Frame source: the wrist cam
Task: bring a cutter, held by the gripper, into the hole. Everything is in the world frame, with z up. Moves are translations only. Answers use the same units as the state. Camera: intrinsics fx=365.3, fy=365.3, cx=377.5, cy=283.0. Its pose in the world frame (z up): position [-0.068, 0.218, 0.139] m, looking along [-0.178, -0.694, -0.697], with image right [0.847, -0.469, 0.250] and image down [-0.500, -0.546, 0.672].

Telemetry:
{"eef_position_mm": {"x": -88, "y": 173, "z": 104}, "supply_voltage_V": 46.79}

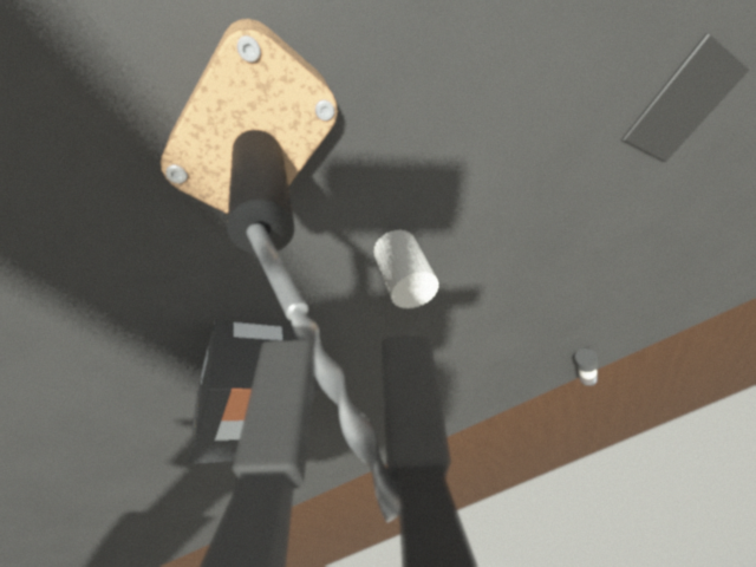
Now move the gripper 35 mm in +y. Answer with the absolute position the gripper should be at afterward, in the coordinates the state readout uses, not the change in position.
{"x": -88, "y": 208, "z": 104}

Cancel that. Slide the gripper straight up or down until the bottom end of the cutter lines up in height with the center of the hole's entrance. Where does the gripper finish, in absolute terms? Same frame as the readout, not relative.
{"x": -88, "y": 173, "z": 102}
